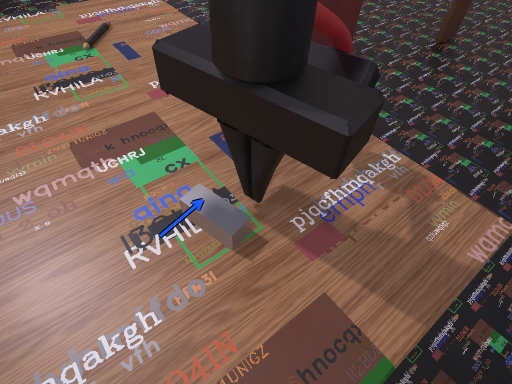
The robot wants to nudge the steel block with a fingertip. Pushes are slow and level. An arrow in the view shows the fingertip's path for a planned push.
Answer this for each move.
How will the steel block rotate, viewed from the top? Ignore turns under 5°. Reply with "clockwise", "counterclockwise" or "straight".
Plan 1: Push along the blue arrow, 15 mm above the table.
clockwise
